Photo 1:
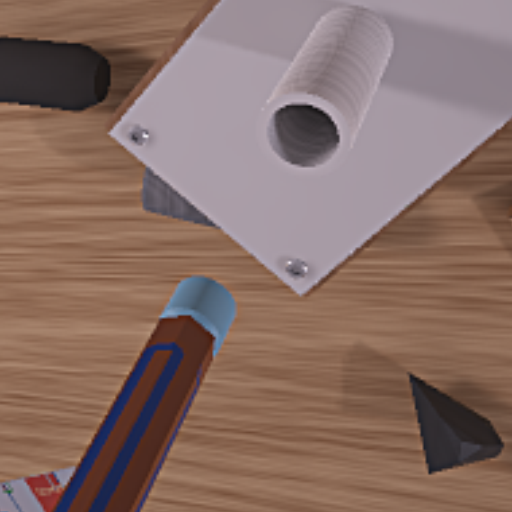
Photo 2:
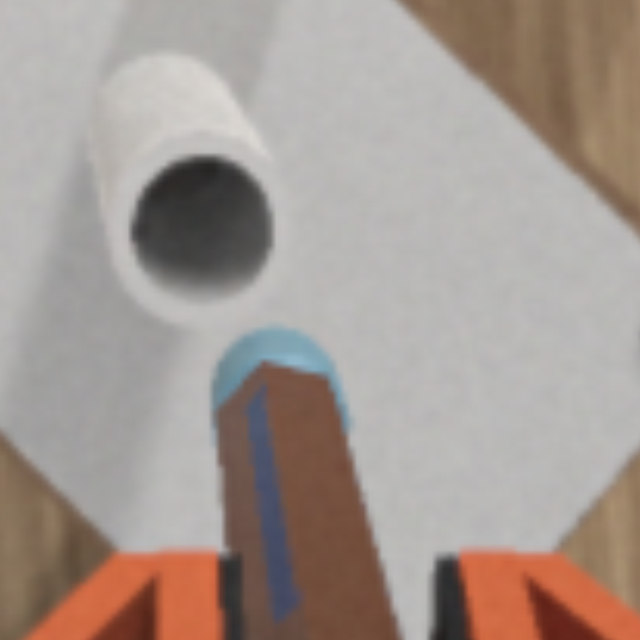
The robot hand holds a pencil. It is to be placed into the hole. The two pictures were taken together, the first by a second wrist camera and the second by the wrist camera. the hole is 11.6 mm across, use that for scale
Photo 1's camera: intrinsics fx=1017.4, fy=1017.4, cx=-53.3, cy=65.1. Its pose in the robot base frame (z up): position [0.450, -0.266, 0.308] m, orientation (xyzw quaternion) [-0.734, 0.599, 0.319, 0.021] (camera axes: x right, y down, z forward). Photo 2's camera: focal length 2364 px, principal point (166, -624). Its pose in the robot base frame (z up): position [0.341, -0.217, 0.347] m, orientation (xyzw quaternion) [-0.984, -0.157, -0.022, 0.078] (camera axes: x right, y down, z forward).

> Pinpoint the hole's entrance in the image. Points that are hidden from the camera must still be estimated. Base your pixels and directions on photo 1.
(302, 135)
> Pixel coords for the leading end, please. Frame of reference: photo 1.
(208, 297)
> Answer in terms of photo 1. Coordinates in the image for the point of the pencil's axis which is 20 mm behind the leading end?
(153, 402)
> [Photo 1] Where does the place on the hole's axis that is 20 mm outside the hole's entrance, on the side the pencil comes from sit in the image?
(273, 189)
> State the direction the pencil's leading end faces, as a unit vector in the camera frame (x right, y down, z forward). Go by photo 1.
[0.50, -0.41, 0.76]
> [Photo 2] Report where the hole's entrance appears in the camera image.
(202, 229)
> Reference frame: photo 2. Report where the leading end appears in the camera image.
(275, 391)
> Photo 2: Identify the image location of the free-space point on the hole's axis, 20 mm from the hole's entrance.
(225, 287)
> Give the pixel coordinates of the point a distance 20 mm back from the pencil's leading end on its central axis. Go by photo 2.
(292, 489)
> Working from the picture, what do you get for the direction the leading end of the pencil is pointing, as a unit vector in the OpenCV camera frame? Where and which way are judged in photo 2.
[0.00, 0.17, 0.99]
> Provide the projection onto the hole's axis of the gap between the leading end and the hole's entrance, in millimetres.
50.8
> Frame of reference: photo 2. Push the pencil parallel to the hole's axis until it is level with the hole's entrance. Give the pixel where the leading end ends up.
(203, 217)
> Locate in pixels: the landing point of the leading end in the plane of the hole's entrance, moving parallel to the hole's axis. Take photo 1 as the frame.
(296, 134)
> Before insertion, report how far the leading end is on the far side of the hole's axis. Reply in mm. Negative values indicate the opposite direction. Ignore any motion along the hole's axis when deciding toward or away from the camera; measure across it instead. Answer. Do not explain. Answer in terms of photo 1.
0.4
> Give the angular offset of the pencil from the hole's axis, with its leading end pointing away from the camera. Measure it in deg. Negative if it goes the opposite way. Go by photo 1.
-4
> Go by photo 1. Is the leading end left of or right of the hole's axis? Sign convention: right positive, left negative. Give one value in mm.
-0.9
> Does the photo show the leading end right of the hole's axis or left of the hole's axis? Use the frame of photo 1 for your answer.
left
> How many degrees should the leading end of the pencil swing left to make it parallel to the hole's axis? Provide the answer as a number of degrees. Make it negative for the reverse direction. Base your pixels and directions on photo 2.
4
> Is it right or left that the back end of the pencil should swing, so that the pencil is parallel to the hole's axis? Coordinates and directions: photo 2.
right
